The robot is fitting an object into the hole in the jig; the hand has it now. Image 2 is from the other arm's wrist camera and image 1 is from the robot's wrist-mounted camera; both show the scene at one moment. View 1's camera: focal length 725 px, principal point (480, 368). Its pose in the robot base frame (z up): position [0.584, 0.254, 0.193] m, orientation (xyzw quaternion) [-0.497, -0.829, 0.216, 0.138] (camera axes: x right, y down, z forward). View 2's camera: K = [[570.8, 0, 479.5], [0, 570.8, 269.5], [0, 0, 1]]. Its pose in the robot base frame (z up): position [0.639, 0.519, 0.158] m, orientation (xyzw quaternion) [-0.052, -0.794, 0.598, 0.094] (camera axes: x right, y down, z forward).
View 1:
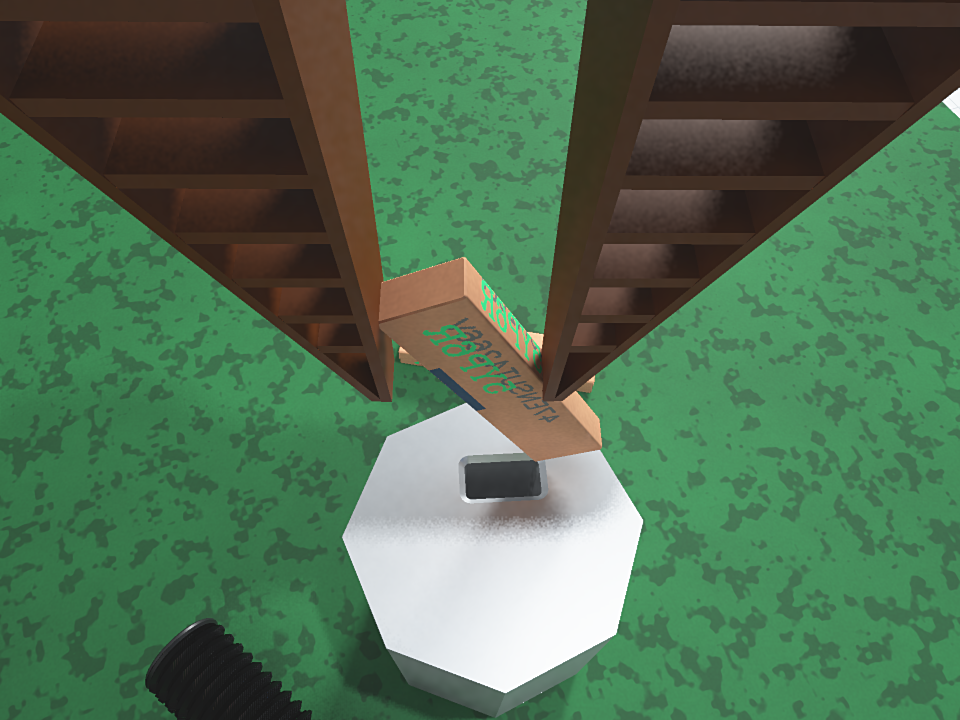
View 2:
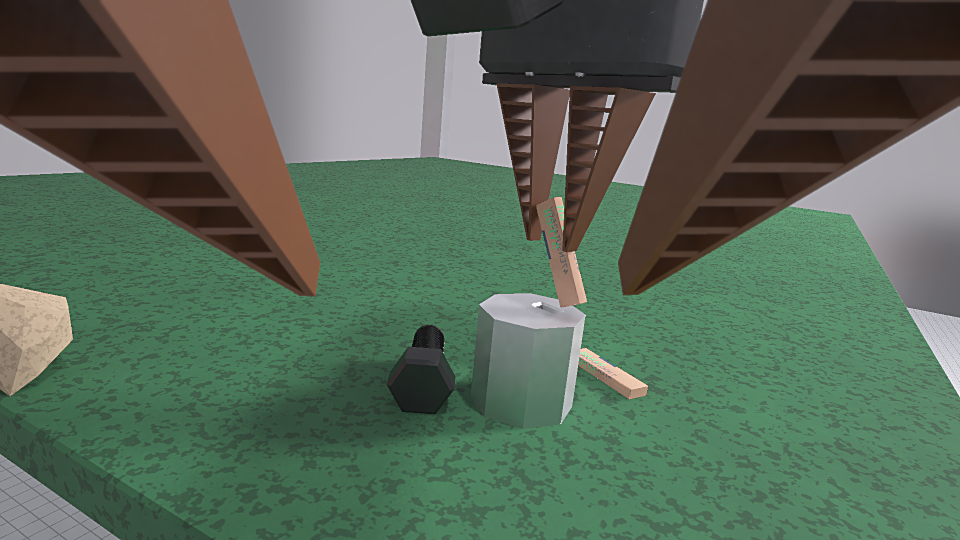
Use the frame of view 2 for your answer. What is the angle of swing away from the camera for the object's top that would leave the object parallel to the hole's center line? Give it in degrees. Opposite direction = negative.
-16.7
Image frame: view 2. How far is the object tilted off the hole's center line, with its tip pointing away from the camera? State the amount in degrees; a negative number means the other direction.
-16.7
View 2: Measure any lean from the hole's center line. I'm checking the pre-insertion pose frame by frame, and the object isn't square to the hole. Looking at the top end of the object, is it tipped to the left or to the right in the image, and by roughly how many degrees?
To the left, about 21.0°
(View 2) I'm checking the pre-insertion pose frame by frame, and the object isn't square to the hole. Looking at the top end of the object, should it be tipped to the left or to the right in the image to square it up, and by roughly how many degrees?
To the right, about 21.0°
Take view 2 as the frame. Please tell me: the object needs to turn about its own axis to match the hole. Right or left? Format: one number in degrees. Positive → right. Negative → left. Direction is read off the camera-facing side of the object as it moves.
2.8
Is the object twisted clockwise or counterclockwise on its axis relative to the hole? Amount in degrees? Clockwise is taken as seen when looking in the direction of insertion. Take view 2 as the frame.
2.8° clockwise
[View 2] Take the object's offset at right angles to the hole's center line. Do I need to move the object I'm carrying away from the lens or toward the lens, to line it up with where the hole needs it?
I need to move it away from the lens.
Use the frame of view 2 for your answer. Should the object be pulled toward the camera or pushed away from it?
pushed
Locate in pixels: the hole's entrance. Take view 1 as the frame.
(503, 477)
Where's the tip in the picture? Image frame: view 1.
(566, 440)
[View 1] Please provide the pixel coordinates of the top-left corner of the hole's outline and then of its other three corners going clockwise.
(464, 461), (538, 457), (542, 493), (466, 497)
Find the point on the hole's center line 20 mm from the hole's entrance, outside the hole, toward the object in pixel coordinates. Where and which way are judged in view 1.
(507, 435)
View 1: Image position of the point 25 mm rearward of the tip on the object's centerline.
(517, 390)
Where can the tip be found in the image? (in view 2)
(573, 305)
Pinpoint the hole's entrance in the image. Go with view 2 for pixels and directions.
(548, 307)
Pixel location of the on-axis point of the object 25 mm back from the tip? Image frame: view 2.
(562, 260)
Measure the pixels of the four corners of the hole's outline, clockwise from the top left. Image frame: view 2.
(533, 304), (542, 302), (563, 310), (554, 313)
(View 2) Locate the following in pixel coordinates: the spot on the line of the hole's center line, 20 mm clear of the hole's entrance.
(552, 273)
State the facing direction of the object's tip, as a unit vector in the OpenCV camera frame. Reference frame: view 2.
[0.22, 0.97, -0.07]
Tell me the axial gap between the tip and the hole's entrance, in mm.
5
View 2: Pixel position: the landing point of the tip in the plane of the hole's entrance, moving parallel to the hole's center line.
(572, 313)
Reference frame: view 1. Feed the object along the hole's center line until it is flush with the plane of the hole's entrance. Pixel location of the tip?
(563, 449)
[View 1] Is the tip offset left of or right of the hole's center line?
Right
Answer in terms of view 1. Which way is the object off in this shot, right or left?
It's off to the right.
